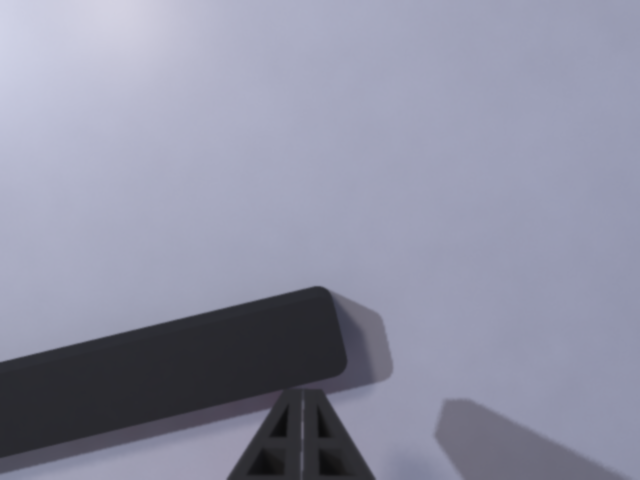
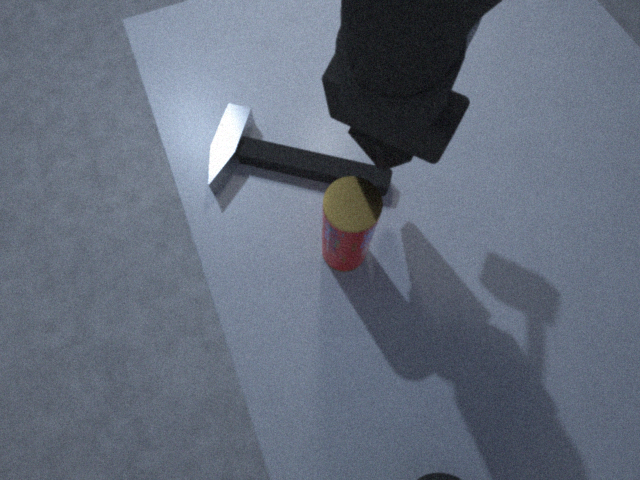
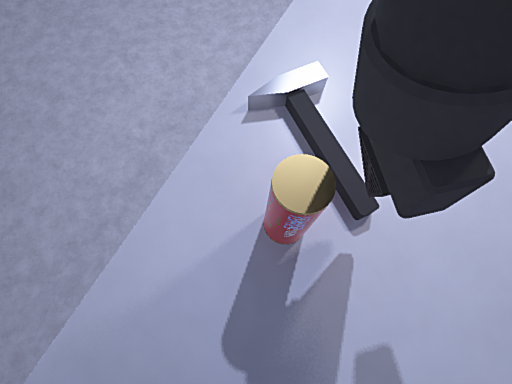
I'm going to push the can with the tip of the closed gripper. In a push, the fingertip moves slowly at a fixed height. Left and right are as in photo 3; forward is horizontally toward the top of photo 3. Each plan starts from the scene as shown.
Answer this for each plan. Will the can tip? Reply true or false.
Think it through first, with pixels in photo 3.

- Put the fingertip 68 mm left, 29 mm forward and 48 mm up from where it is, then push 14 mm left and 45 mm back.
Center of mass: [292, 207]
Path: [321, 144] to [309, 188]
The push is 113 mm up, and the edge of the base is 26 mm past the center of mass.
Tipping takes table friction over about 0.2, and most tables have more.
Answer: true

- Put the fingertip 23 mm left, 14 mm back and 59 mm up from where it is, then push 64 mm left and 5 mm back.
Center of mass: [292, 207]
Path: [380, 181] to [306, 187]
The push is 125 mm up, and the edge of the base is 26 mm past the center of mass.
Tipping takes table friction over about 0.2, and most tables have more.
Answer: true

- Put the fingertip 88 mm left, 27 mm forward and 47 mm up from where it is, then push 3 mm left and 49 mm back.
Center of mass: [292, 207]
Path: [299, 146] to [299, 194]
The push is 112 mm up, and the edge of the base is 26 mm past the center of mass.
Tipping takes table friction over about 0.2, and most tables have more.
Answer: true

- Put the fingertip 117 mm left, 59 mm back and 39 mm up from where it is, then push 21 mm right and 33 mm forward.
Center of mass: [292, 207]
Path: [270, 237] to [293, 201]
The push is 105 mm up, and the edge of the base is 26 mm past the center of mass.
Tipping takes table friction over about 0.2, and most tables have more.
Answer: true
